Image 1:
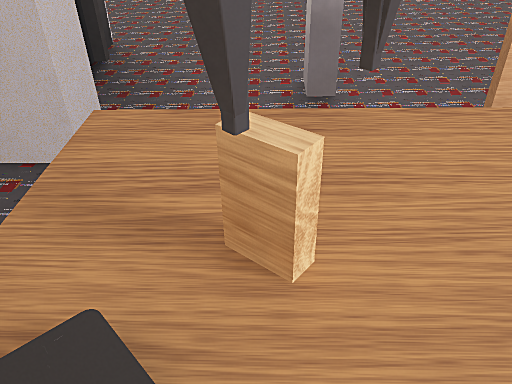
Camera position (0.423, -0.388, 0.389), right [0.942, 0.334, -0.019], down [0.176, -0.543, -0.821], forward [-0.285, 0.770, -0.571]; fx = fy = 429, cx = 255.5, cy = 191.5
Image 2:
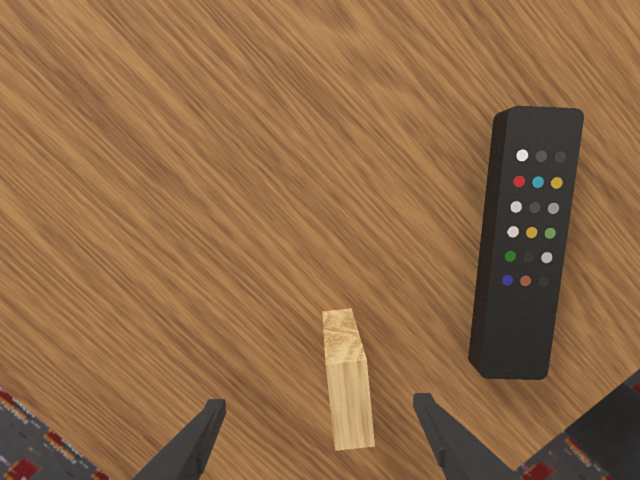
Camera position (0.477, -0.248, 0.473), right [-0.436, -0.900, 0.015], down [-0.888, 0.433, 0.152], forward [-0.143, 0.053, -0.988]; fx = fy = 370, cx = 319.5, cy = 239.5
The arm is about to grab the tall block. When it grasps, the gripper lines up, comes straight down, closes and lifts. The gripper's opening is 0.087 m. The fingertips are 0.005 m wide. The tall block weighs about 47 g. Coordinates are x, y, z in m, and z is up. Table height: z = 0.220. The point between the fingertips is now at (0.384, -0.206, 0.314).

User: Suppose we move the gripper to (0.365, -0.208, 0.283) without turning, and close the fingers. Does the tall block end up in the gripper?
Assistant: Yes
